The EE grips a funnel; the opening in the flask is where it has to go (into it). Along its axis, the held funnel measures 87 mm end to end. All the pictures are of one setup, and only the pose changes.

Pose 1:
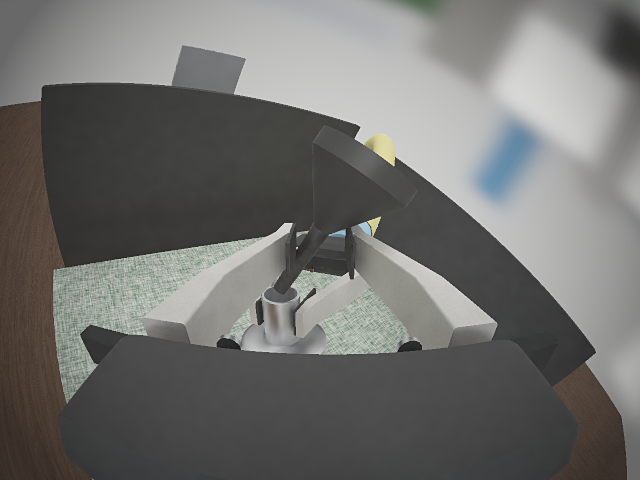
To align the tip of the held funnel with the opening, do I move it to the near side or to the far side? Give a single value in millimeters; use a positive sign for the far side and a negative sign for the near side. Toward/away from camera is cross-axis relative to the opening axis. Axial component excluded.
+2.7
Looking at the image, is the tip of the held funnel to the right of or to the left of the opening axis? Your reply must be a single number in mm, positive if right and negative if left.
-0.4

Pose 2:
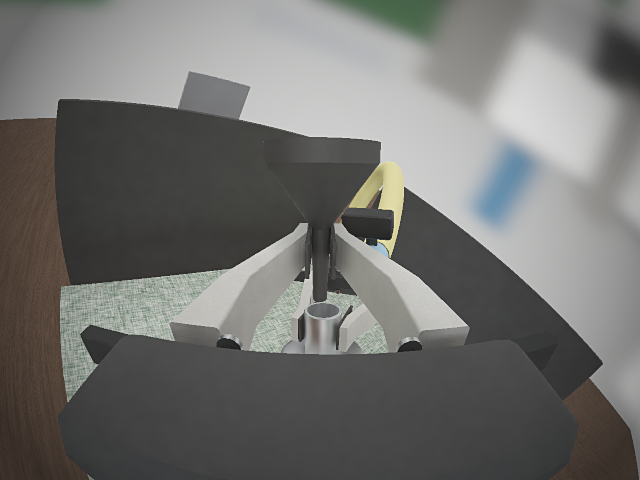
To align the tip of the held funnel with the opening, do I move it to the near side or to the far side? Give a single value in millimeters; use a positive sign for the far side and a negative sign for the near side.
+4.8
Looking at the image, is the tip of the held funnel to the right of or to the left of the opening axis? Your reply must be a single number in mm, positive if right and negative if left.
-2.0

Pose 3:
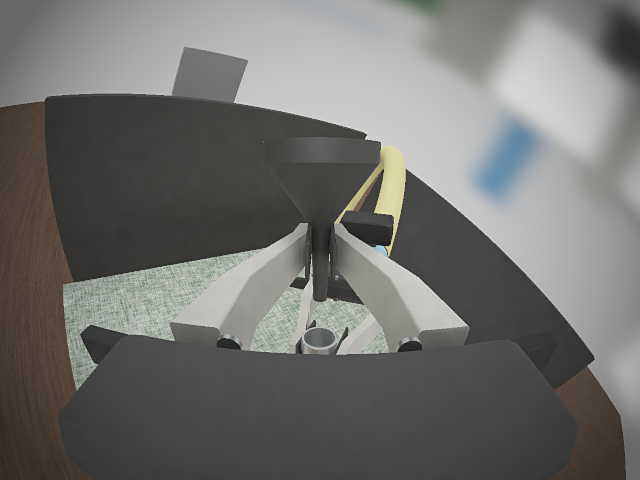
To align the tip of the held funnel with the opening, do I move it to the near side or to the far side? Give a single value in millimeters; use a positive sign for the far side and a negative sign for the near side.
0.0
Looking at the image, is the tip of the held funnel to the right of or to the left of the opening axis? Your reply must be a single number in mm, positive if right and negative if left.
0.0
